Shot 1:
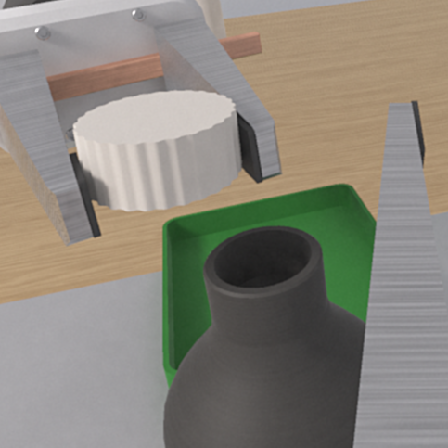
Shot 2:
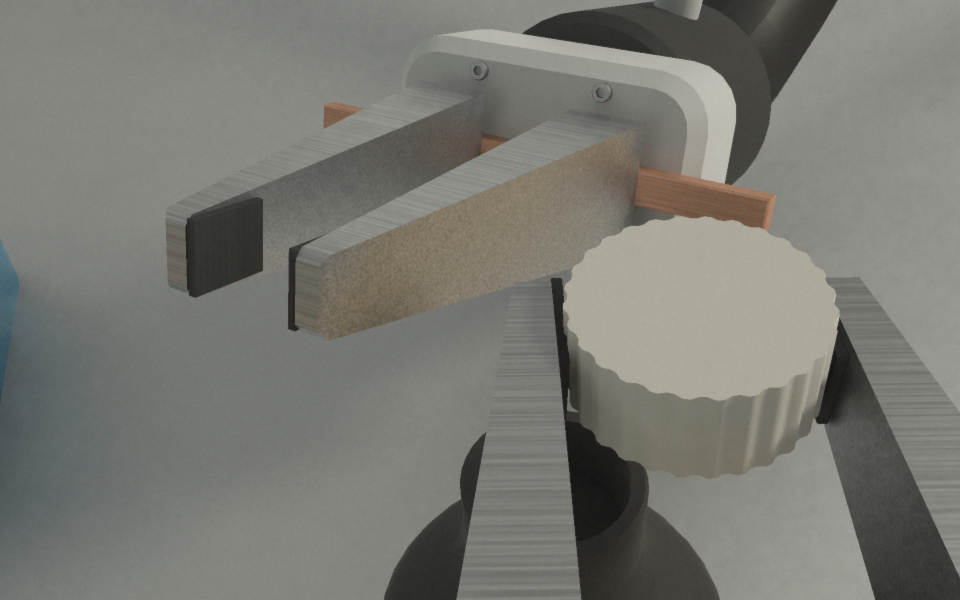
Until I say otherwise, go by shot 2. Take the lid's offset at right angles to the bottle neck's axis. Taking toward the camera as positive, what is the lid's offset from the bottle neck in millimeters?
1.5 mm
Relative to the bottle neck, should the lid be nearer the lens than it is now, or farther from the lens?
Farther
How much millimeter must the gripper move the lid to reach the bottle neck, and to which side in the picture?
20.3 mm to the left
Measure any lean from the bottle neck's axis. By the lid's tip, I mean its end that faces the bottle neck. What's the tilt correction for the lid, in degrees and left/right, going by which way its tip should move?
2° left
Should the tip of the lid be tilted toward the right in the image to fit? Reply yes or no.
no
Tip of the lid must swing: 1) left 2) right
1
